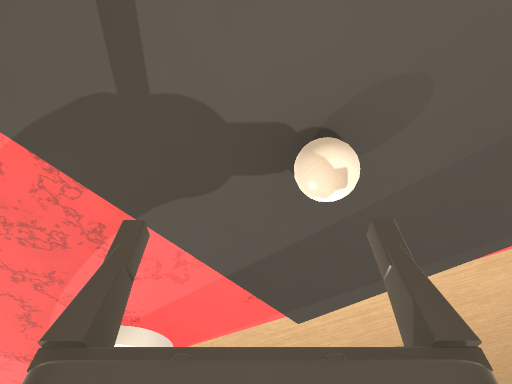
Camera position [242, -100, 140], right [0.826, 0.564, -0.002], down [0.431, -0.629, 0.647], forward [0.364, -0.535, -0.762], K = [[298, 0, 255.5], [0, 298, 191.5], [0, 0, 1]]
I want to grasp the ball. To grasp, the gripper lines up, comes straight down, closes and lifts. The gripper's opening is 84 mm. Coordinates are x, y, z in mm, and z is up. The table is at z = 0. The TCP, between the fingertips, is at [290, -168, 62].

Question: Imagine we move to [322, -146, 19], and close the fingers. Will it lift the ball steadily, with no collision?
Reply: Yes

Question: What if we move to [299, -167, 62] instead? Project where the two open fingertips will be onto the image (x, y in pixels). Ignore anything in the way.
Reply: [171, 234] and [387, 233]

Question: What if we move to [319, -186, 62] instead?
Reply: [194, 275] and [382, 274]

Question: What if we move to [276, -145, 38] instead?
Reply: [152, 133] and [371, 131]

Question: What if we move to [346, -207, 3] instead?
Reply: [230, 227] and [356, 227]
